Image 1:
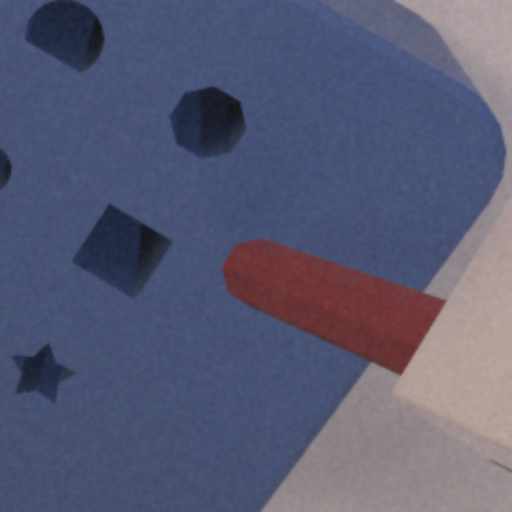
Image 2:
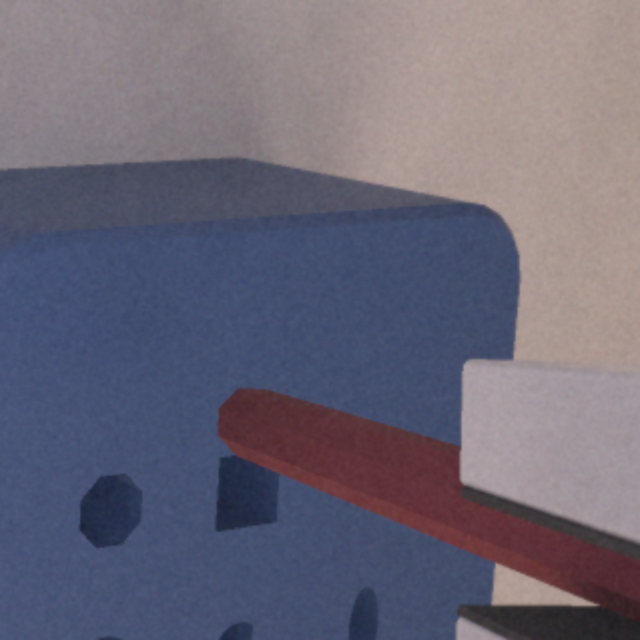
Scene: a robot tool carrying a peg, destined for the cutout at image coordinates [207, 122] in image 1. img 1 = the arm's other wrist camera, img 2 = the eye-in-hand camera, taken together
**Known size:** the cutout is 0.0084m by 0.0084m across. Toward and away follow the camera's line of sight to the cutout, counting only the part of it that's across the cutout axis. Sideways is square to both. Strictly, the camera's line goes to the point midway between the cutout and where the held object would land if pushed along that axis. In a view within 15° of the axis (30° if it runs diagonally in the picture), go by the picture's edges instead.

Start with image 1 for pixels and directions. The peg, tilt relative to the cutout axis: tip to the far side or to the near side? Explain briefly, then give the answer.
Tip at (254, 271)
30 mm back along its center line: (363, 315)
If it were straight, that would be at (265, 377)
The difference has a component of 51.5 px to the near side
At about 9.66 px/mm, that's 51.5 / 9.66 = 5.3 mm
Its rear end leans asin(5.3 / 30) = 10° that way, so its tip points to the far side
So: Far side
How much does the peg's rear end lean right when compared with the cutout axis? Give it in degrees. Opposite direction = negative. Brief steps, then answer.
Tip at (254, 271)
30 mm back along its center line: (363, 315)
If it were straight, that would be at (265, 377)
The difference has a component of 103.6 px right
At about 10.72 px/mm, that's 103.6 / 10.72 = 9.7 mm
Its rear end leans asin(9.7 / 30) = 19° that way, so its tip points left
So: 19
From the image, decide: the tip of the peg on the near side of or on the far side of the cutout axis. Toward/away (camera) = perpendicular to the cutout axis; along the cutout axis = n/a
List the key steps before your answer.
Image 1: tip at (254, 271), cutout at (207, 122)
Image 2: tip at (250, 421), cutout at (111, 510)
Let g be the gap along the axis, d the offset away from image 1's camera, and s the offset to the right in image 1
s ≈ 4.0 mm
In image 1 it looks 17.3 mm out along the axis: 0.26 g + 0.97 d - 0.04 s = 17.3
In image 2 it looks 8.9 mm out along the axis: 0.65 g + 0.32 d - 0.69 s = 8.9
Solving: g = 10.5 mm, d = 15.2 mm
So: Far side
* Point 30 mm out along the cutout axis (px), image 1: (210, 198)
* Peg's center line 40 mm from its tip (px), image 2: (422, 482)
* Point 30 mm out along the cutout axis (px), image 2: (296, 607)
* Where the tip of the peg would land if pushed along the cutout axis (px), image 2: (189, 397)
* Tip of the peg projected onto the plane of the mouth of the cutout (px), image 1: (251, 242)
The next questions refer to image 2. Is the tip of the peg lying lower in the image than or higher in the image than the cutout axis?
Higher
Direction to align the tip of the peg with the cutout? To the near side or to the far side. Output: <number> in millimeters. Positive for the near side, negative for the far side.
3.7
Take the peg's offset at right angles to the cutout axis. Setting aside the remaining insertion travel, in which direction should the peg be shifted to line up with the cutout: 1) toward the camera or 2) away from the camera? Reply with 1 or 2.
1
